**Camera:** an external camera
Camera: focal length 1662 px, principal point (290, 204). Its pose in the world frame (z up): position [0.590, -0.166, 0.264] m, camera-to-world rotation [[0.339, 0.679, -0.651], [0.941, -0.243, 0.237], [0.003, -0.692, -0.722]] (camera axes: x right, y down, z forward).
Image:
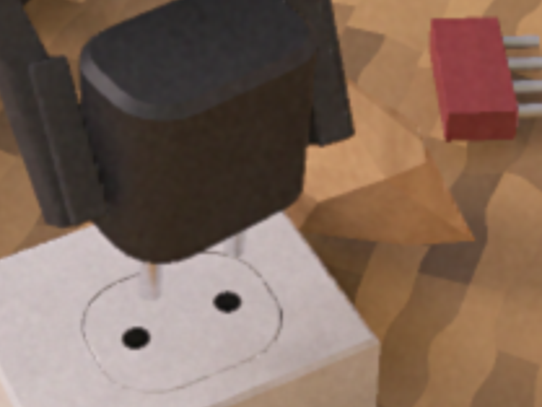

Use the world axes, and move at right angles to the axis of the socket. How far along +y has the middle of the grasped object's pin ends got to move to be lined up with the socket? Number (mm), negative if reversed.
-2.6
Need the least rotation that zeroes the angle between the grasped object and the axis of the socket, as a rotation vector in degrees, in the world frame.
[4, 1, 0]
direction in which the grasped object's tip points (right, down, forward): [-0.06, 0.72, 0.69]
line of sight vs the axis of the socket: 40°
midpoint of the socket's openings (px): (182, 319)
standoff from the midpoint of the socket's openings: 12.4 mm
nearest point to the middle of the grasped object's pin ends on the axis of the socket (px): (179, 276)
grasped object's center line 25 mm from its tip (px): (196, 172)
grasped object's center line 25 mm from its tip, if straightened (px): (187, 175)
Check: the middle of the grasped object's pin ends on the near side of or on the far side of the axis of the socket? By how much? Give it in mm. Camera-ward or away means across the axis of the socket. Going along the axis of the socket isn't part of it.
0.8 mm to the far side
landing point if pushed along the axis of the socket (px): (195, 315)
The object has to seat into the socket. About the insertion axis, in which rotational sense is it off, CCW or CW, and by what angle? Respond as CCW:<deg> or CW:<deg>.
CCW:11
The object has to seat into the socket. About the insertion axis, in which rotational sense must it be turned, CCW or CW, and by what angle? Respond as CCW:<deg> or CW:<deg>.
CW:11
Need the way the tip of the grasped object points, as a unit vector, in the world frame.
[0.02, -0.07, -1.00]
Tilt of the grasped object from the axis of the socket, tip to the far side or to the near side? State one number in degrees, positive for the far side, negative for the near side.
-2
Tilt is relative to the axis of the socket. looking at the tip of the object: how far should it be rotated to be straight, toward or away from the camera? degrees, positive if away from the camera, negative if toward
+2°
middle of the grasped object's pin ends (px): (192, 272)
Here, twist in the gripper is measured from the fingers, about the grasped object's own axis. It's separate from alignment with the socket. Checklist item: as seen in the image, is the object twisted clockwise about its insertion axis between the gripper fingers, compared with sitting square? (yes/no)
No
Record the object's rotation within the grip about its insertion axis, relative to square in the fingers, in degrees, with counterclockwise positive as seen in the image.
+11°
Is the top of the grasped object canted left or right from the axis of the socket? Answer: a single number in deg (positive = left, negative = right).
-4
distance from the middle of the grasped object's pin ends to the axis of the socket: 2.7 mm
